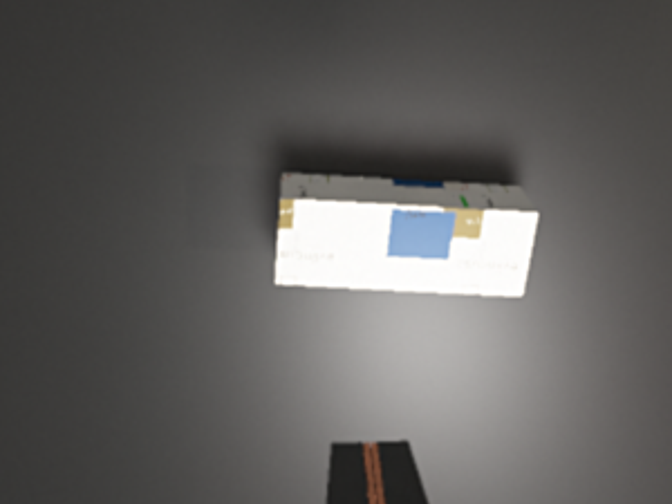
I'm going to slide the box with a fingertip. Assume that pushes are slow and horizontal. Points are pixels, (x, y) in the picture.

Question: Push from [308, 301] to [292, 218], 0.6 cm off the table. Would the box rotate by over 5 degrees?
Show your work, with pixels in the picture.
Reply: In the picture, it goes mostly up.
The center of mass is at [400, 233]. Projected to the push's height, it's at [398, 227].
The push's line passes left of the center of mass.
Pushing up, left of the center of mass, turns it clockwise.
Answer: Yes.
